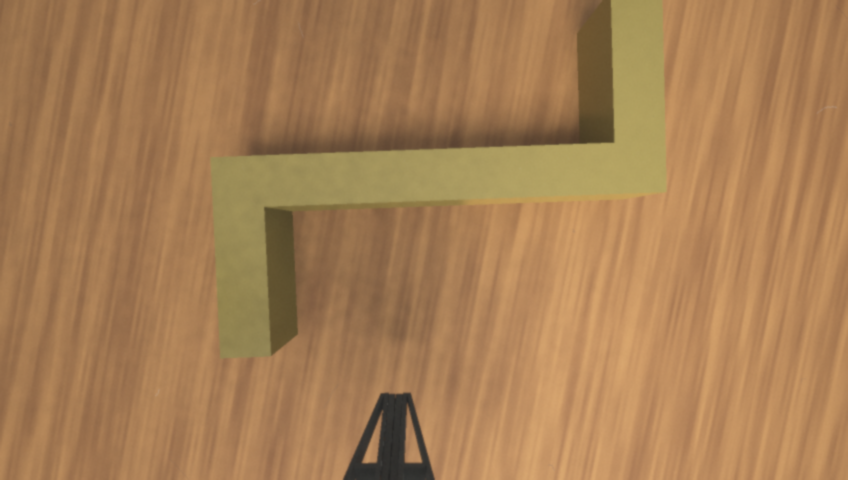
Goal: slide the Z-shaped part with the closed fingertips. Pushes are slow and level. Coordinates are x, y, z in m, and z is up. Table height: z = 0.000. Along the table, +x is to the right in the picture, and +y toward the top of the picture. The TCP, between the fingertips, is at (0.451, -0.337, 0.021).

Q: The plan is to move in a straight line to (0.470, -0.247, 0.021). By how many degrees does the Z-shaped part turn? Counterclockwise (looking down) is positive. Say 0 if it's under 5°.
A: 0

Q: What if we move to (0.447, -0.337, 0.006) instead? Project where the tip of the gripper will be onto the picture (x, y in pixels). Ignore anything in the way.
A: (389, 381)
